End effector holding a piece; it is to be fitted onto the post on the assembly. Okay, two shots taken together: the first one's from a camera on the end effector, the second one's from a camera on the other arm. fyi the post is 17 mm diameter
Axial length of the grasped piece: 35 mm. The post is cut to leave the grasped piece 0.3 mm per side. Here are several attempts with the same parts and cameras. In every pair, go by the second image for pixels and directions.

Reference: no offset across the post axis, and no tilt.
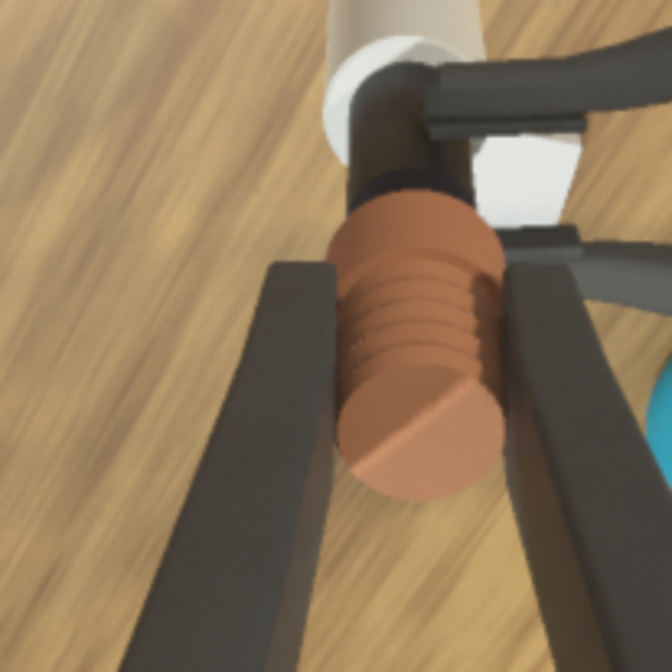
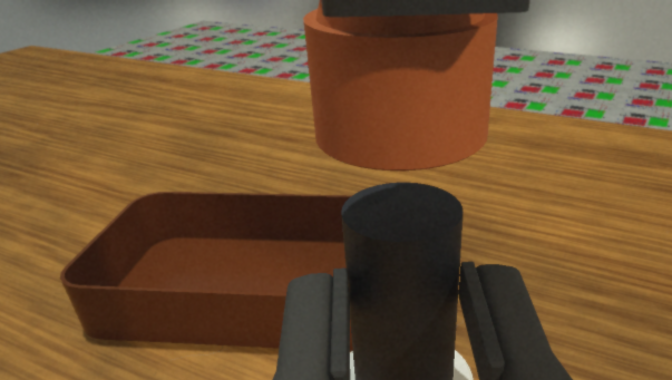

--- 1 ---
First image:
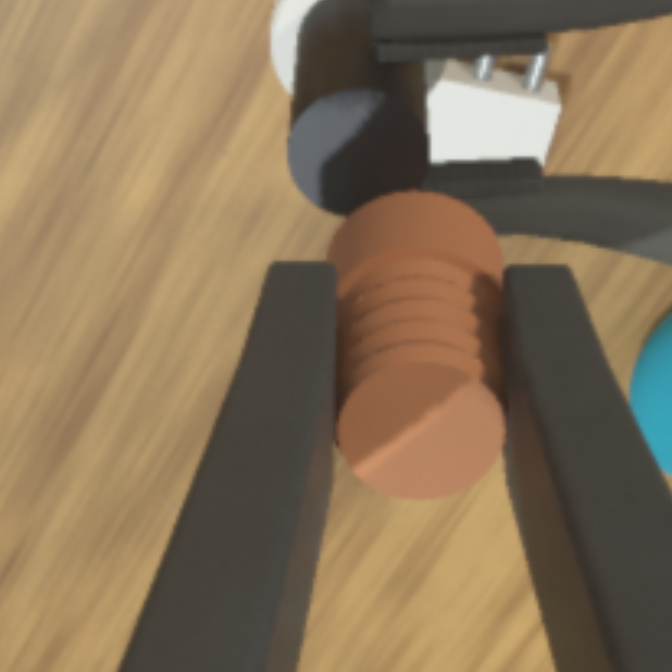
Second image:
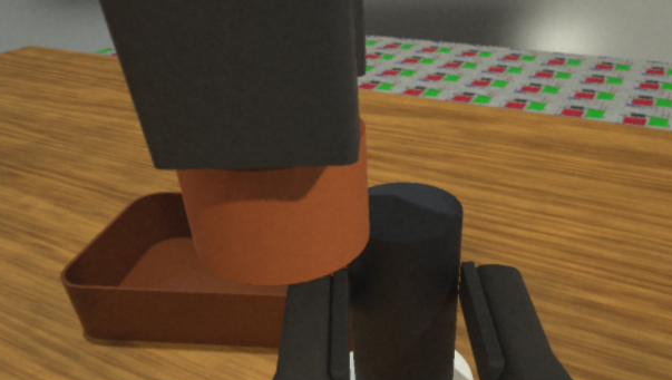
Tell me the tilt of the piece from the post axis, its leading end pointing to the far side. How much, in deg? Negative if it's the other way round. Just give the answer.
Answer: 0
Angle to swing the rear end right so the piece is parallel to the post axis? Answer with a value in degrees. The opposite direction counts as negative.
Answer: -1
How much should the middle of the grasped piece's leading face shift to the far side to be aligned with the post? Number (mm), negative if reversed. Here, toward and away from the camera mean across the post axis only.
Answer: 5
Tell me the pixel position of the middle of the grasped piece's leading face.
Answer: (284, 236)
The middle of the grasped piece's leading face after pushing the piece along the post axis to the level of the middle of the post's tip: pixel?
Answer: (285, 238)

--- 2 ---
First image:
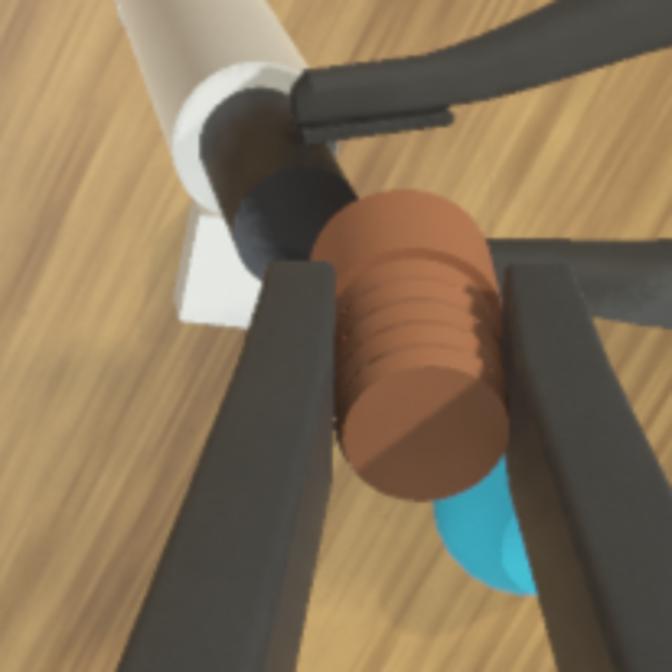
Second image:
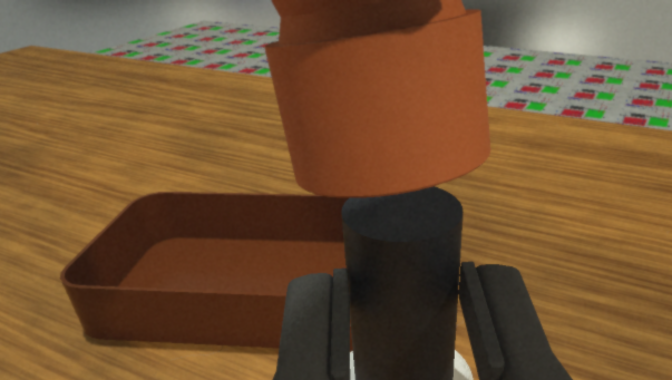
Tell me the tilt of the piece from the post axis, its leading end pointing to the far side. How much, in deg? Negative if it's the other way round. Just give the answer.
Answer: -8
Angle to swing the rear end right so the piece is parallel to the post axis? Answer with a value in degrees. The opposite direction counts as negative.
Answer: 7
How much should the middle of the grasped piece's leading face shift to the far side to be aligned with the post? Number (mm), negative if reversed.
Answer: 10
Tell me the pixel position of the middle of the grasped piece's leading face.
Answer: (392, 163)
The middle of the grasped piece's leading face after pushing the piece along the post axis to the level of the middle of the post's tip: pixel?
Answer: (394, 249)
